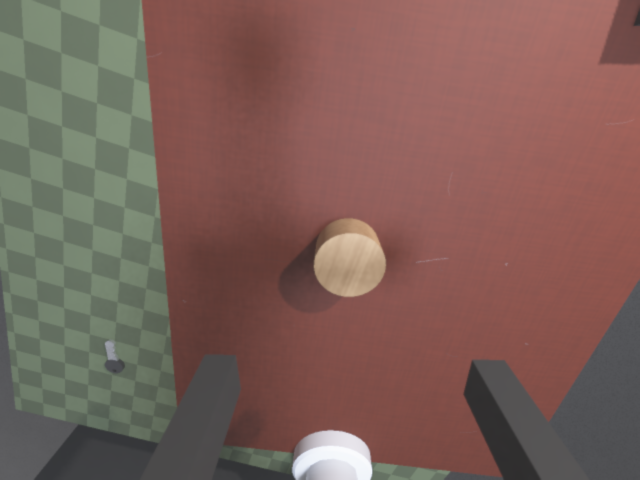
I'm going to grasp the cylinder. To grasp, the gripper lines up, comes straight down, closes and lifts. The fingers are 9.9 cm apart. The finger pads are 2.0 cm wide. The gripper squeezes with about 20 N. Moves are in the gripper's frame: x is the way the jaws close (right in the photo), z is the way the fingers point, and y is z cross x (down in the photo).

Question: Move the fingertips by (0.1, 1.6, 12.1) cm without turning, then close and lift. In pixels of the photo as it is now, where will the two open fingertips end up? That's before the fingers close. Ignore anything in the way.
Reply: (282, 270) and (402, 272)

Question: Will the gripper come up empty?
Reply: No
